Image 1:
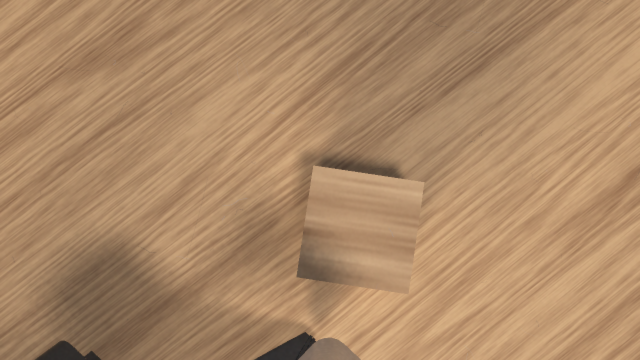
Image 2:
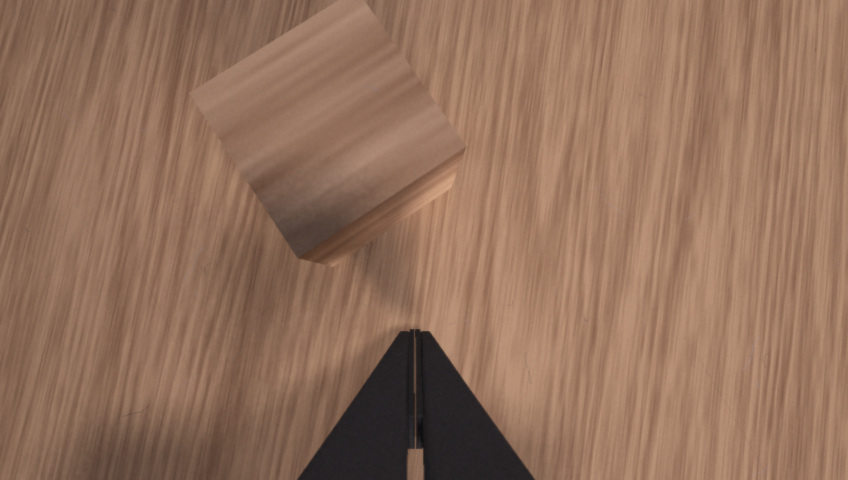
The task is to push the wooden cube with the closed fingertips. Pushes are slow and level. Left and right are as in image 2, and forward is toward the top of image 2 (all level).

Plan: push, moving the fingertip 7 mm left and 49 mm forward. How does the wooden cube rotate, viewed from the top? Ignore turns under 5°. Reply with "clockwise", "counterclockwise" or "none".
counterclockwise

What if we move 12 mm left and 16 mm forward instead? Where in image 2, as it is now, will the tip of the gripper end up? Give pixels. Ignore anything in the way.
(374, 287)

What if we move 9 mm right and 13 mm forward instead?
(444, 297)

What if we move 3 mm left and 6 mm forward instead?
(405, 322)

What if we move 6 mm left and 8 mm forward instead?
(393, 314)
